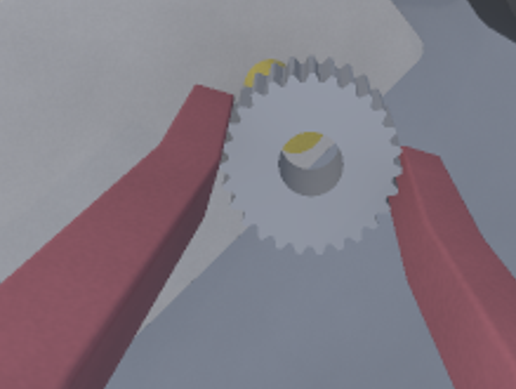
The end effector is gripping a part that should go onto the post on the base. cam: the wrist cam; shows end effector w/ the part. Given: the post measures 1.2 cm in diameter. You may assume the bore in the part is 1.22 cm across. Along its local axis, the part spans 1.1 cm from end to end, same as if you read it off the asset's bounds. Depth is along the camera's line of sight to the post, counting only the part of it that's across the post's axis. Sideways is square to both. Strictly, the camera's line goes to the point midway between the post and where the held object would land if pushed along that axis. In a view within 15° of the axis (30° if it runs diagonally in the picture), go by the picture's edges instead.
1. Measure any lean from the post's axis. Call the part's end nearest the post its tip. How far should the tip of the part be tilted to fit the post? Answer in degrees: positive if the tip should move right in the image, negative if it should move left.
-13°

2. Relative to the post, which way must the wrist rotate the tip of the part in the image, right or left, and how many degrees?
Left, 13 degrees

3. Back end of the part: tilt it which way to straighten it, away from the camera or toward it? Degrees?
Away from the camera, 15°
